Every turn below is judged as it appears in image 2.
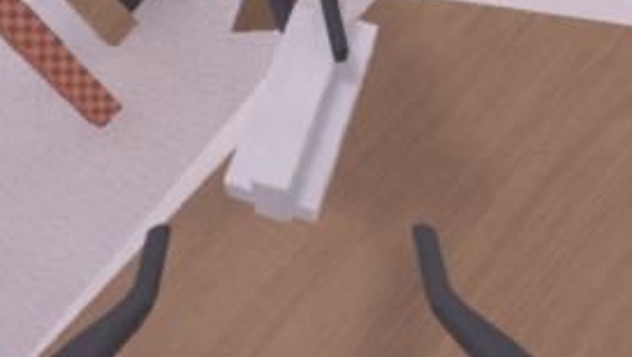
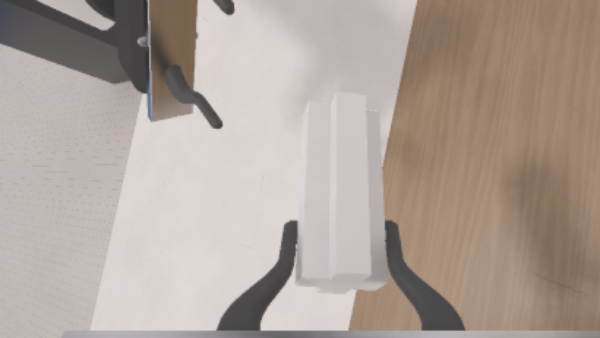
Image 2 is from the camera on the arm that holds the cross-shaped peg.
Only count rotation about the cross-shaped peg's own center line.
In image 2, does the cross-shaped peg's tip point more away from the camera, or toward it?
away
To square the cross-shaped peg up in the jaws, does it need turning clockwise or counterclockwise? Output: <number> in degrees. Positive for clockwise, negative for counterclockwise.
-16
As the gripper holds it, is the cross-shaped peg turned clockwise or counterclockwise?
clockwise
